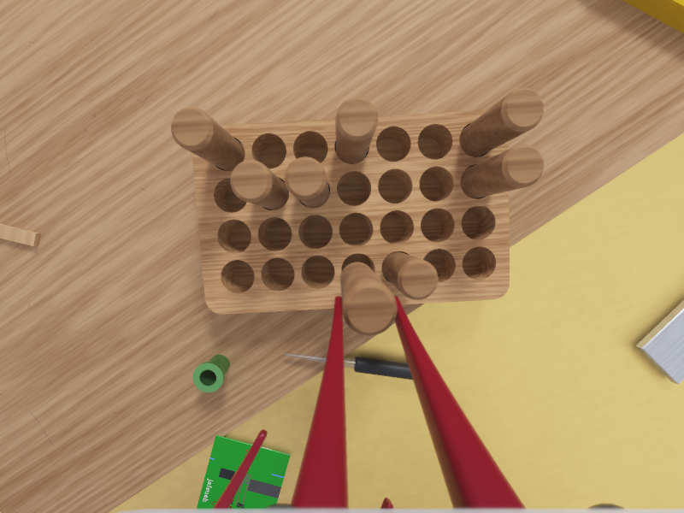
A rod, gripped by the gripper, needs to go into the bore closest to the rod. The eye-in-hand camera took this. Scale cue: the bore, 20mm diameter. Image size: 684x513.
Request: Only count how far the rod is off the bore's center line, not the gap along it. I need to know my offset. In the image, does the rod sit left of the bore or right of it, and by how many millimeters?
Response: Left of it, 1.6 mm
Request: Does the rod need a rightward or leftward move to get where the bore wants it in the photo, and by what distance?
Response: Rightward, 1.6 mm
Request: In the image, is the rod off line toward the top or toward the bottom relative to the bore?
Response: Toward the bottom
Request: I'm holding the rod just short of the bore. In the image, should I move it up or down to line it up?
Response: up
